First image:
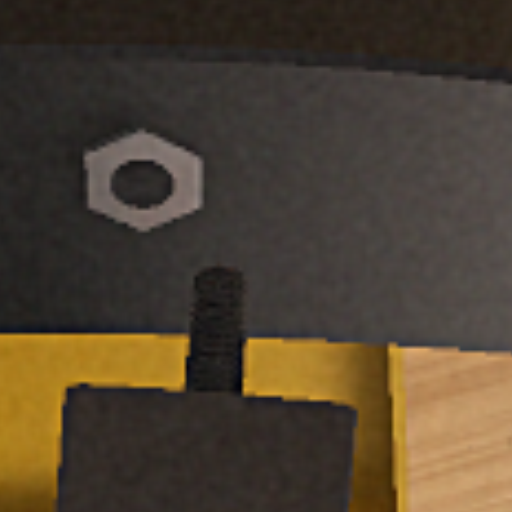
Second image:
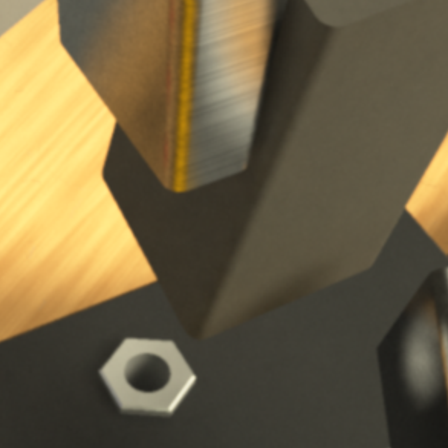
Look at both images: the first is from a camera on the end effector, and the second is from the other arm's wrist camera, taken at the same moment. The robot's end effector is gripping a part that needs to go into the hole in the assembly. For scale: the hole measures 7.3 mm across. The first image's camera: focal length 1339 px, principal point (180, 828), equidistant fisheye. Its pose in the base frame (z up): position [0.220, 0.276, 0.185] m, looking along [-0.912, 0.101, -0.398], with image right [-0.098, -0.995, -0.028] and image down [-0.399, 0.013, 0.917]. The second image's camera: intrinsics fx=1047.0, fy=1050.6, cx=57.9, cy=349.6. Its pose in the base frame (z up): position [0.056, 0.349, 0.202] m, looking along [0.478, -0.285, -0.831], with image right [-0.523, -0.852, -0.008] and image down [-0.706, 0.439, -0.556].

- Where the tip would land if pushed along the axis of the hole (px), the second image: (195, 348)
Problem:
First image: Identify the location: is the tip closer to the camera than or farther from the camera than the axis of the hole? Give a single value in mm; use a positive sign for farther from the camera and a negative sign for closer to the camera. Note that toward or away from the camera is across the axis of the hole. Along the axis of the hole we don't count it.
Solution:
-0.9
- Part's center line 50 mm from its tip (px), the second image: (296, 72)
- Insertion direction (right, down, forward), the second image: [0.01, 0.56, 0.83]
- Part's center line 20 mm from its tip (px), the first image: (208, 451)
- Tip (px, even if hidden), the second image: (207, 284)
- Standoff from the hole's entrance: 16.4 mm
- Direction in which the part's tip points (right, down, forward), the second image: [-0.04, 0.36, 0.93]
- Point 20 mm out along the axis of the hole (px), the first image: (133, 307)
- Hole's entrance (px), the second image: (147, 372)
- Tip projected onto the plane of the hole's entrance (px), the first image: (223, 181)
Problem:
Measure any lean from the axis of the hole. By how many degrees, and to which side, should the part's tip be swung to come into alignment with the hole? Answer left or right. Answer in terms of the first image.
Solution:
3 degrees, left
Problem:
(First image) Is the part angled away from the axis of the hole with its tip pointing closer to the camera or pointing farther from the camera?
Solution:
Closer
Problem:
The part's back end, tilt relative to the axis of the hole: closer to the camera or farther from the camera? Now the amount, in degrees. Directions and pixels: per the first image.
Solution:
Farther, 13°
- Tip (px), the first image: (222, 280)
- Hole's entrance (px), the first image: (142, 184)
